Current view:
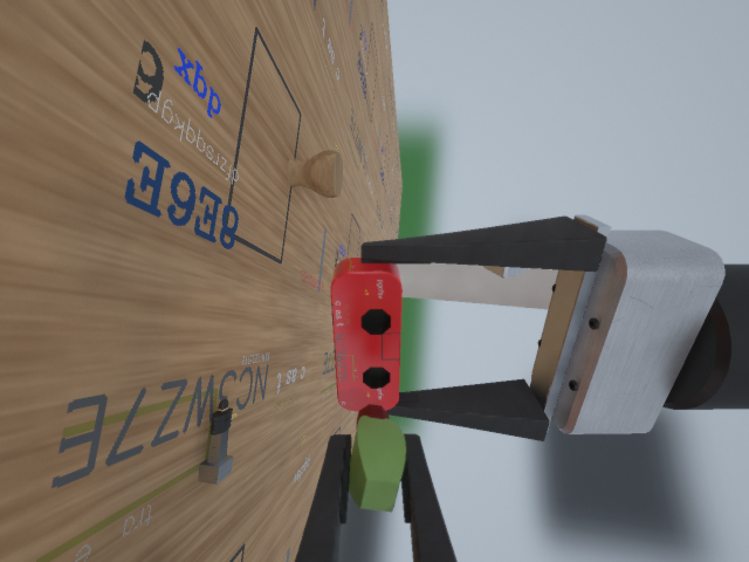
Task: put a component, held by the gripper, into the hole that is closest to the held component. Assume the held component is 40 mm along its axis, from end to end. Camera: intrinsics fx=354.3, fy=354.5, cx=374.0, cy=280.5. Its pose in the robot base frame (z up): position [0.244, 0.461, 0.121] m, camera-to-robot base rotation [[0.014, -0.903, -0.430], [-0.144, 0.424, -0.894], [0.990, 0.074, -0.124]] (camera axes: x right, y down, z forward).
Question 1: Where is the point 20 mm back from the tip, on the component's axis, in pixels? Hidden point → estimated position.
(375,450)
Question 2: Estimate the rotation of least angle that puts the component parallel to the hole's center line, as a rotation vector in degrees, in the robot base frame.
[-3, -2, 13]
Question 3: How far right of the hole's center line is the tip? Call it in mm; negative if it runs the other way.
-2.0
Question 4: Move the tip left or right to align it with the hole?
right
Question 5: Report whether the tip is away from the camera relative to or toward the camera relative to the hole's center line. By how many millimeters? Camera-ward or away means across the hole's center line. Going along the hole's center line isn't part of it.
1.8 mm away
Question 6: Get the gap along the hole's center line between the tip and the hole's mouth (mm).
22.5
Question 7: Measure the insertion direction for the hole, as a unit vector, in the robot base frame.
[0.00, -0.99, -0.15]
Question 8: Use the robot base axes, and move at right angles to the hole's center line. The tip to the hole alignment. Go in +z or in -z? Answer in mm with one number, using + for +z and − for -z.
1.9
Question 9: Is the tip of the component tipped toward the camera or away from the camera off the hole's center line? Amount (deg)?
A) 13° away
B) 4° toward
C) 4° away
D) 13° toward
A
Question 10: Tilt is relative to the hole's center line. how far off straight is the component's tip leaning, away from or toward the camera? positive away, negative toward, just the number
+13°
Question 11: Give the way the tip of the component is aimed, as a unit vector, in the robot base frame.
[-0.22, -0.95, -0.20]
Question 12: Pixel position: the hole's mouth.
(376,377)
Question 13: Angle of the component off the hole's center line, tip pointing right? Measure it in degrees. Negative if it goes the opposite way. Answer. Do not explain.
-3
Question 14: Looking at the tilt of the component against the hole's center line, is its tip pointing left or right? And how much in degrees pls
3° left
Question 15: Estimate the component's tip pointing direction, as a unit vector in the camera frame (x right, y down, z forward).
[-0.06, -0.22, 0.97]
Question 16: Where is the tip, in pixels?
(372,417)
